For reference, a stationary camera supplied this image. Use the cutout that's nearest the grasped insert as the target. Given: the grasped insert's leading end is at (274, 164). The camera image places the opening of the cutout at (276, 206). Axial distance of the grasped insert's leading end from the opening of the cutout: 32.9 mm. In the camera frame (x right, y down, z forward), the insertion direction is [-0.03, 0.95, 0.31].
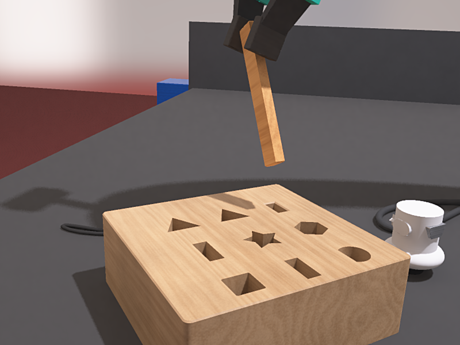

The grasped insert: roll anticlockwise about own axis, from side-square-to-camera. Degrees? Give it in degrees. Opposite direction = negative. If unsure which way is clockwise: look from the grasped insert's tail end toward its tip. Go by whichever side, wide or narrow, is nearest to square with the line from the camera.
29

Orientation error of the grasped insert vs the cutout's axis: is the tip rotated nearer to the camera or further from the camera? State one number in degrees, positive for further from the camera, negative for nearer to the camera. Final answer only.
-22
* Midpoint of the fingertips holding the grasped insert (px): (248, 52)

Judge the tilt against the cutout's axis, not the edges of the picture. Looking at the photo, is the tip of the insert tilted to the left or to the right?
To the right.

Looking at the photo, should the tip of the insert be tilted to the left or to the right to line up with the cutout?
To the left.
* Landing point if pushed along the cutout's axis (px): (272, 208)
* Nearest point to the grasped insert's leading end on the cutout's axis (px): (279, 163)
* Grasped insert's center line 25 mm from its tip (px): (268, 129)
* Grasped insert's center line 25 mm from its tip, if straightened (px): (277, 128)

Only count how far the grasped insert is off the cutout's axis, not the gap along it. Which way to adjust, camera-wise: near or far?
Far.
